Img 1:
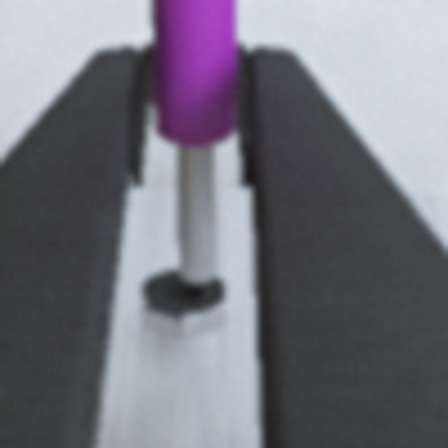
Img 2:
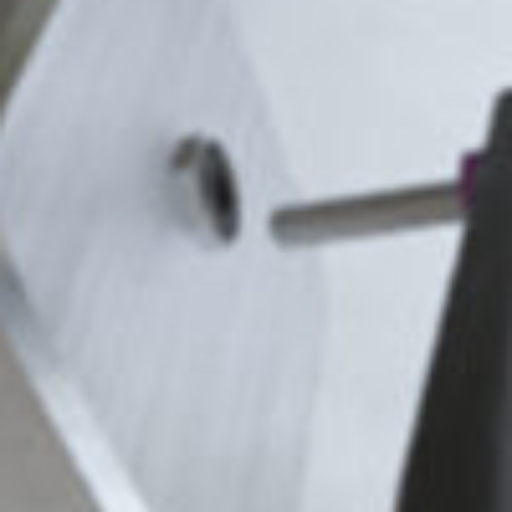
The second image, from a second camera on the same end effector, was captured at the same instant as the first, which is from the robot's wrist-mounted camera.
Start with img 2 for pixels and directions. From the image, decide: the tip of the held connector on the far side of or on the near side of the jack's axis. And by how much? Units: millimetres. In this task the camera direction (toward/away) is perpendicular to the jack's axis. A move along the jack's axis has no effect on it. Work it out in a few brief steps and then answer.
Img 2: leading end at [274, 229], jack at [221, 190]
Img 1: leading end at [197, 276], jack at [183, 291]
Let g be the gap along the axis, d the offset away from img 2's camera, and s the offset downward in img 2
s ≈ 4.3 mm
In img 2 it looks 3.9 mm out along the axis: 0.95 g + 0.32 d = 3.9
In img 1 it looks 1.5 mm across the axis (right is positive): 0.59 d + 0.8 s = 1.5
Solving: g = 5.2 mm, d = -3.3 mm
So: 3.3 mm to the near side
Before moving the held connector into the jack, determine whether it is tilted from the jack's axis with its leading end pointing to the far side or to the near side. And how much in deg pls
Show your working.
Leading end at [274, 229]
10 mm back along its center line: [382, 212]
If it were straight, that would be at [383, 209]
The difference has a component of 1.0 px to the near side
At about 2.62 px/mm, that's 1.0 / 2.62 = 0.4 mm
Its tail end leans asin(0.4 / 10) = 2° that way, so its leading end points to the far side
So: 2 degrees to the far side
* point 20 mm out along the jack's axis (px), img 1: [181, 129]
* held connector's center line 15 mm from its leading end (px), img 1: [196, 153]
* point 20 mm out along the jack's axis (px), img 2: [433, 150]
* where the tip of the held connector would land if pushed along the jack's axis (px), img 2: [218, 239]
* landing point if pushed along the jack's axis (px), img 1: [198, 317]
